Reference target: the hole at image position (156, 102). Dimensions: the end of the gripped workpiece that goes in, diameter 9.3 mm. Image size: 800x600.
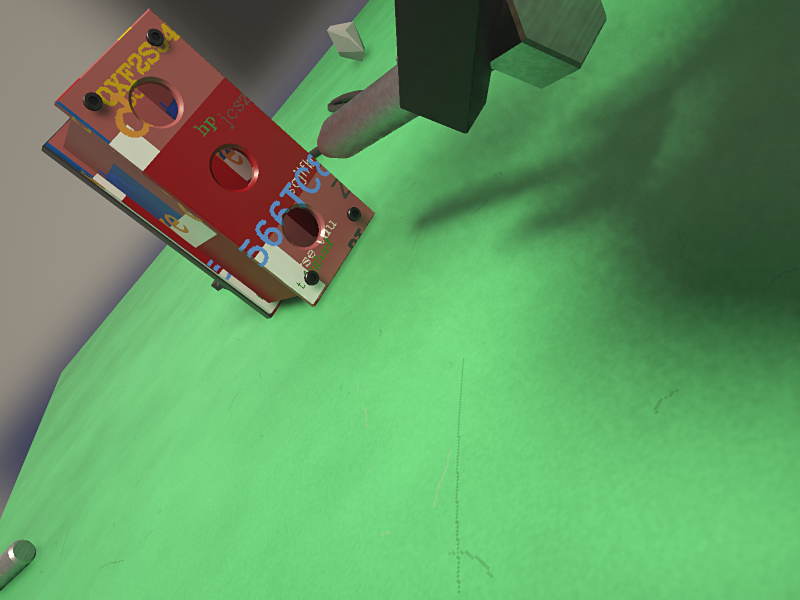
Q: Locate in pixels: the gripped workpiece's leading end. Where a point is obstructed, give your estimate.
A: (329, 144)
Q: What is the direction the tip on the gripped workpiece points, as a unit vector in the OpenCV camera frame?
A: [-0.54, 0.10, 0.84]
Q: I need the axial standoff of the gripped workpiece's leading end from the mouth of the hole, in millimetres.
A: 37.5 mm
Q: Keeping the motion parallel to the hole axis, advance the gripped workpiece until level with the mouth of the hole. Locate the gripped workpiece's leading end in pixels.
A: (266, 187)
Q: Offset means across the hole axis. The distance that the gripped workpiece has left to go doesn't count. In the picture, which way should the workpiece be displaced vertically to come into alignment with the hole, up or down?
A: Up
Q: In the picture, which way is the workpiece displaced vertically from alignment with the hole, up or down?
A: Down
